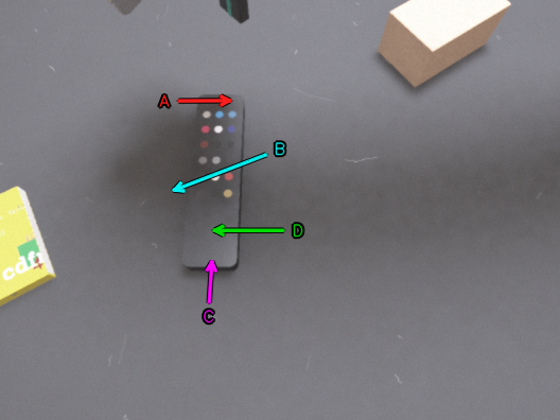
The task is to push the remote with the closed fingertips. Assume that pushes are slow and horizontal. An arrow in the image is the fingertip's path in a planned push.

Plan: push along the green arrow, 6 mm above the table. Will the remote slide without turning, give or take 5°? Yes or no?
No
